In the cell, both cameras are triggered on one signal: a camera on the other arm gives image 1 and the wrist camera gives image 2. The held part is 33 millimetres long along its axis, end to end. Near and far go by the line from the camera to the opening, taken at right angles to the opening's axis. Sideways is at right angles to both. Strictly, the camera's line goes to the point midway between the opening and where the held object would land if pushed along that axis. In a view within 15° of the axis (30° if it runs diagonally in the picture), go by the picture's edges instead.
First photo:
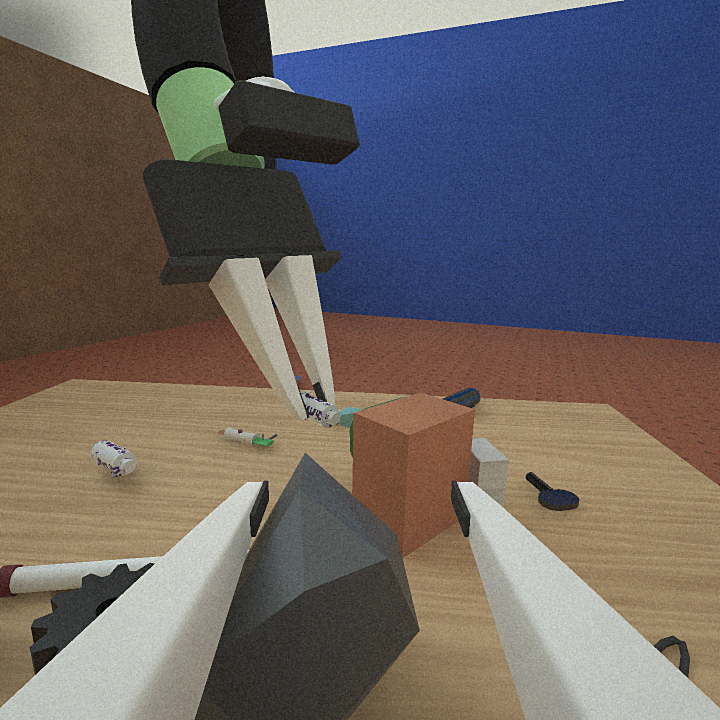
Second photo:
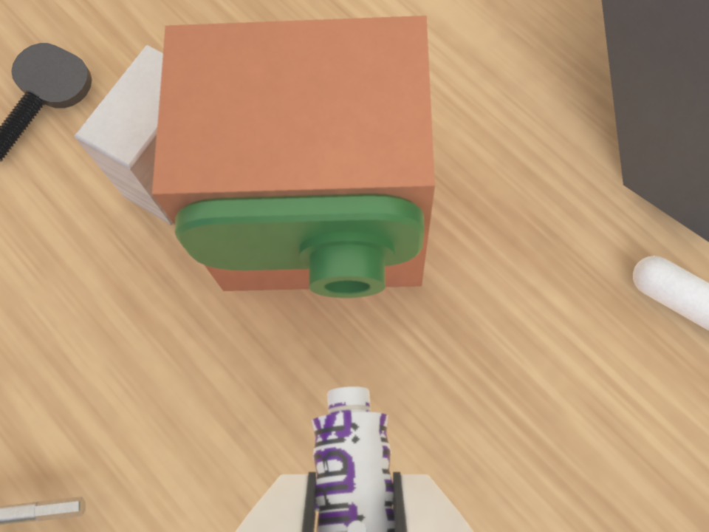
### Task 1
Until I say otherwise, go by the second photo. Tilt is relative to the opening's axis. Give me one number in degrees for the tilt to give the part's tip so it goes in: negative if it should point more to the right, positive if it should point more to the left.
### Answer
-3°
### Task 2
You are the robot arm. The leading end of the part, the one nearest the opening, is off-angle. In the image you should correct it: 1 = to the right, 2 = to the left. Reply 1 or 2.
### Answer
1
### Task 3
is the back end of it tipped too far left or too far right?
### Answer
right
